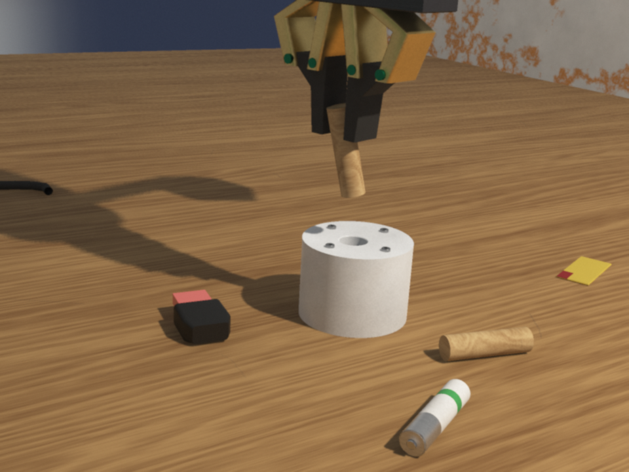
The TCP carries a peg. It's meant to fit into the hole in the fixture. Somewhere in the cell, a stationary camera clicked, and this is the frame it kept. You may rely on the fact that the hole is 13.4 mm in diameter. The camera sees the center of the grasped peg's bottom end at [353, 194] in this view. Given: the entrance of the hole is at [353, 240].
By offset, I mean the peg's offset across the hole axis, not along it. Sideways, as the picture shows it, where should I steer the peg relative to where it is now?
Further right
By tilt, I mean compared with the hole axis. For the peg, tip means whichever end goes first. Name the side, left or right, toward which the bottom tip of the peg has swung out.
right
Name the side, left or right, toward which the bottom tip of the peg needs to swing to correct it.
left
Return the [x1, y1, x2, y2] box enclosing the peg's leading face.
[341, 190, 365, 197]
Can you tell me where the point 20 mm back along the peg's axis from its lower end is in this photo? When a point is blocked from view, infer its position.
[346, 151]
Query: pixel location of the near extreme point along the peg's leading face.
[353, 197]
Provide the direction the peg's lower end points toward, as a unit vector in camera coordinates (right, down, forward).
[0.17, 0.93, 0.31]
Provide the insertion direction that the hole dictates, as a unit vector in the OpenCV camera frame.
[-0.05, 0.94, 0.33]
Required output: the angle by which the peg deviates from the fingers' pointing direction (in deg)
13
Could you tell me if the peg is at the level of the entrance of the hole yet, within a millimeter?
No
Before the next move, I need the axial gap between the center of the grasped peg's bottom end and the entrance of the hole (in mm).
22.4
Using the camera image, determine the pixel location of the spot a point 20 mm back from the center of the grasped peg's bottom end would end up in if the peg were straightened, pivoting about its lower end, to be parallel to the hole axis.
[356, 151]
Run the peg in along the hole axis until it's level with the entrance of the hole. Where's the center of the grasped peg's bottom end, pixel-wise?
[350, 239]
